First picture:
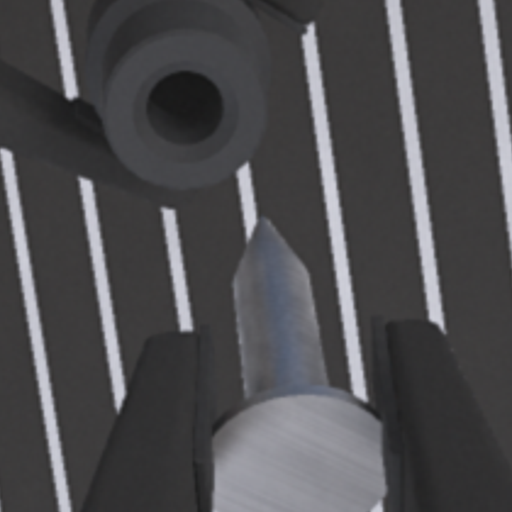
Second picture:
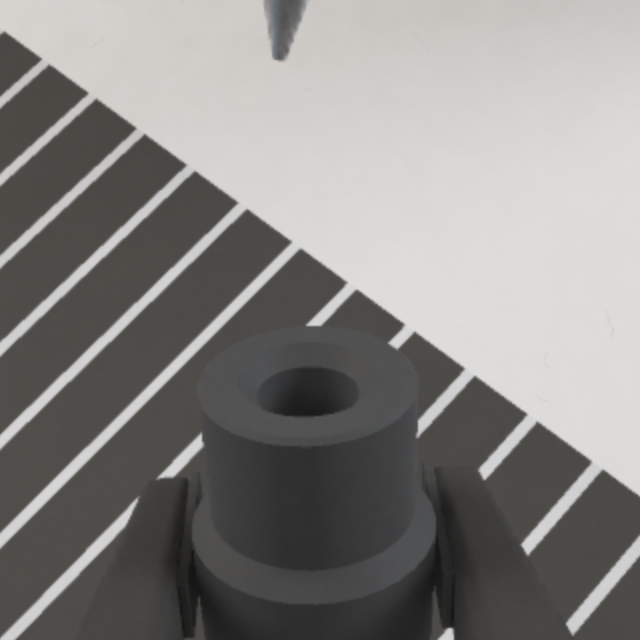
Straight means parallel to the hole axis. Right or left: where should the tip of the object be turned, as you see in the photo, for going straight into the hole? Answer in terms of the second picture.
right
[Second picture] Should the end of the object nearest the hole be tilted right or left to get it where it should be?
right
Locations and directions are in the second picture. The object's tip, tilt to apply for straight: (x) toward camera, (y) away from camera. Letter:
y
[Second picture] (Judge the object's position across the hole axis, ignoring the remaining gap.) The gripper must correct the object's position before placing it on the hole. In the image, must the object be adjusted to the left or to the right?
To the right
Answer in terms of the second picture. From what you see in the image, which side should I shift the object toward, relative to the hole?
The right
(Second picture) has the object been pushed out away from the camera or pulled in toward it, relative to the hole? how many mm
pushed out away from the camera, 5.2 mm
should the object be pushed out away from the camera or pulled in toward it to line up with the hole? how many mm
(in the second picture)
pulled in toward the camera, 5.2 mm
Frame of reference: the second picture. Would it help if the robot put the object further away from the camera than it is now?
No
